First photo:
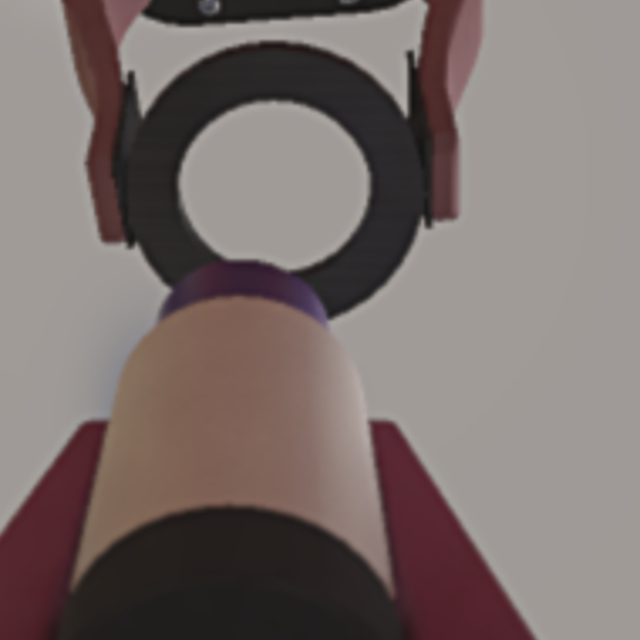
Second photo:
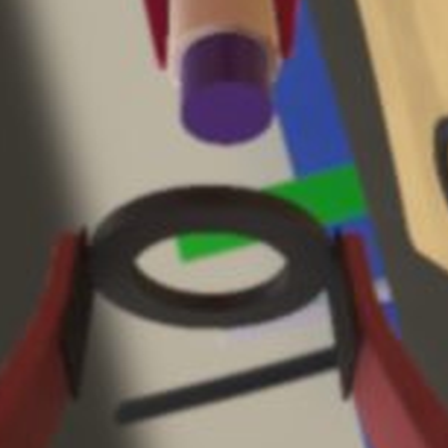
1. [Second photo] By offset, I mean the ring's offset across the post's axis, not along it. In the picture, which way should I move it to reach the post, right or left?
right

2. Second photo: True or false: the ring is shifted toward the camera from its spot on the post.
True

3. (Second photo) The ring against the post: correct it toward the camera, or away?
away

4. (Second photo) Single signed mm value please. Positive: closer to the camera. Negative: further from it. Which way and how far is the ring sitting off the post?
4.3
